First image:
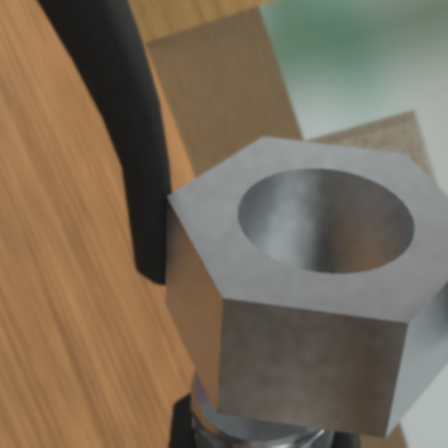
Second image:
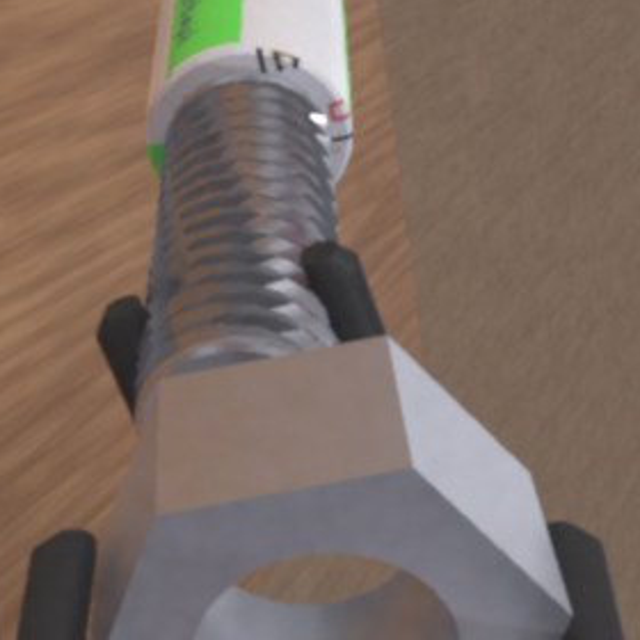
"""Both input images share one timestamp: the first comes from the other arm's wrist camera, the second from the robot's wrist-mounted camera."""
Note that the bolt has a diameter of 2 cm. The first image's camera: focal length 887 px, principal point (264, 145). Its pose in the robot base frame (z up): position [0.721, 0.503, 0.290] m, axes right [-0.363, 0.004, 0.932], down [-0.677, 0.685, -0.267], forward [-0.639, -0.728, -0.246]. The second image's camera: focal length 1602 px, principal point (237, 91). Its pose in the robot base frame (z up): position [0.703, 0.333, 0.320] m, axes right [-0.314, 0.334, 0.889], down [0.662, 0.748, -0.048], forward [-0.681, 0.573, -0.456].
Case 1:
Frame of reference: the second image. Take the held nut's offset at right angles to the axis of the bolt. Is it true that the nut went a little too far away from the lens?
No
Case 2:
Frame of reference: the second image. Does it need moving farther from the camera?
Yes.
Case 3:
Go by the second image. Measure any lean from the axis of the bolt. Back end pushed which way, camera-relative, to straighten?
Away from the camera.
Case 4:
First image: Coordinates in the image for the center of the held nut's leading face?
(311, 326)
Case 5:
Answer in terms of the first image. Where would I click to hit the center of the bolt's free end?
(262, 382)
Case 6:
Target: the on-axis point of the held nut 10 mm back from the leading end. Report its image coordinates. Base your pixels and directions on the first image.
(319, 264)
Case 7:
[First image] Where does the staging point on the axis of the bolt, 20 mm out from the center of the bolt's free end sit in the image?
(259, 274)
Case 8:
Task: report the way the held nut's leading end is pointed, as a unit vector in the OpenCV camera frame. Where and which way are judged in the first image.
[-0.07, 0.85, 0.52]
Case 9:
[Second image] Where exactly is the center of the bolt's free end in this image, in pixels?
(240, 428)
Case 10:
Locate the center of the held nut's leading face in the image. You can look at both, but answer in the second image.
(310, 511)
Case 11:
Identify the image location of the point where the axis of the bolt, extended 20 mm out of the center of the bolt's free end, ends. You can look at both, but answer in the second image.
(235, 601)
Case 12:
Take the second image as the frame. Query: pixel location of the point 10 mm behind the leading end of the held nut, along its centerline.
(319, 594)
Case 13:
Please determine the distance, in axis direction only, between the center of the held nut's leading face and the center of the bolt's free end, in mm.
12
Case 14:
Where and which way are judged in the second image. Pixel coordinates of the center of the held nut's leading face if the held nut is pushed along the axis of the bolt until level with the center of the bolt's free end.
(308, 417)
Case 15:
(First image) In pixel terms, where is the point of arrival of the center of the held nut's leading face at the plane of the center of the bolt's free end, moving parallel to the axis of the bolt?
(310, 386)
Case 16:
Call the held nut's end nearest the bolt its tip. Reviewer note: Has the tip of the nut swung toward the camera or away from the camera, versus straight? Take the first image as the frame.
The tip has swung 5° toward the camera.
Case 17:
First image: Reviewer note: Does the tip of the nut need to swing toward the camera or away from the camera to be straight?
The tip needs to swing 5° away from the camera.
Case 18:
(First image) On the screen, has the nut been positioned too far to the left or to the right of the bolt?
It has been positioned too far to the right.
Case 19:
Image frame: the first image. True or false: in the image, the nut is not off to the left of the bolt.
True
